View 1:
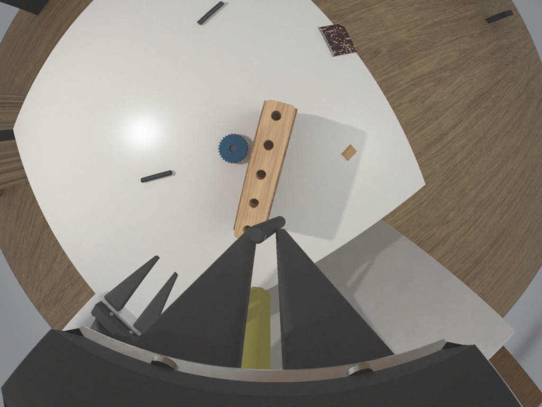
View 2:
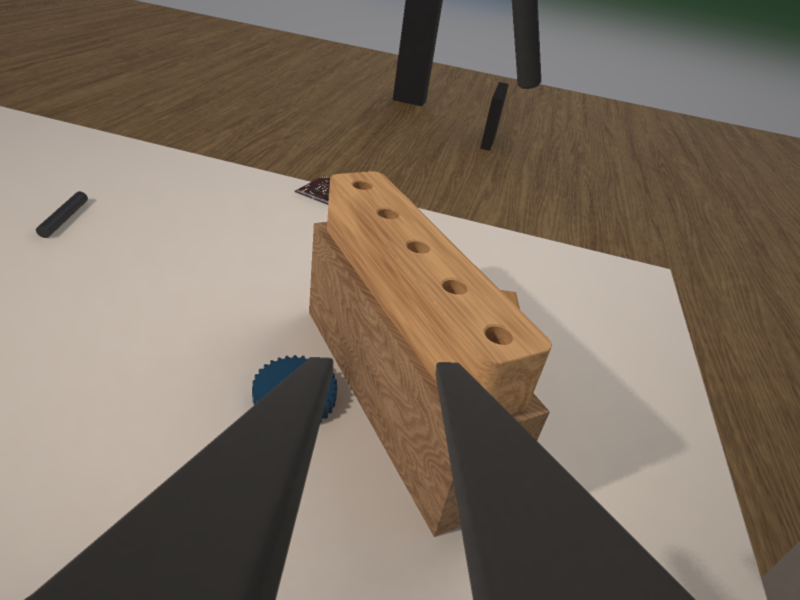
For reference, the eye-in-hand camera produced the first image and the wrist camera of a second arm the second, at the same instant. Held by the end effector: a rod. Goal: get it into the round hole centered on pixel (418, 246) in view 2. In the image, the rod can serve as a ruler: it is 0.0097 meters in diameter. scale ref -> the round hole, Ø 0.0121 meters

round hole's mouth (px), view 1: (261, 174)
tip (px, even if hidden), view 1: (280, 221)
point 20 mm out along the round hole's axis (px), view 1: (260, 177)
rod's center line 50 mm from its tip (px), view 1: (265, 229)
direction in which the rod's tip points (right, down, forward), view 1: [0.21, -0.01, 0.98]
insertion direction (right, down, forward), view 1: [0.00, -0.26, 0.97]
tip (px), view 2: (529, 86)
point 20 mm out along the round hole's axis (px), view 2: (425, 211)
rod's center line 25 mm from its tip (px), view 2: (525, 21)
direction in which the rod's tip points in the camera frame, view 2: [0.19, 0.82, 0.54]
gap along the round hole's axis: 87.1 mm
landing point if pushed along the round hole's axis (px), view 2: (482, 262)
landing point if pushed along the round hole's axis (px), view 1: (276, 197)

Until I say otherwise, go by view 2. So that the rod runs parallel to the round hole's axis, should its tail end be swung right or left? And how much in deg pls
right, 19 degrees

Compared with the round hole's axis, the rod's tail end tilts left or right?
left

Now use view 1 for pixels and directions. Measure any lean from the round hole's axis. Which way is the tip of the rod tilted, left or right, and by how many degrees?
Right, 12 degrees

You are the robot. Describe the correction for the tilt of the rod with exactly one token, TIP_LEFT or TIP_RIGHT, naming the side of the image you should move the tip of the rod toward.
TIP_LEFT
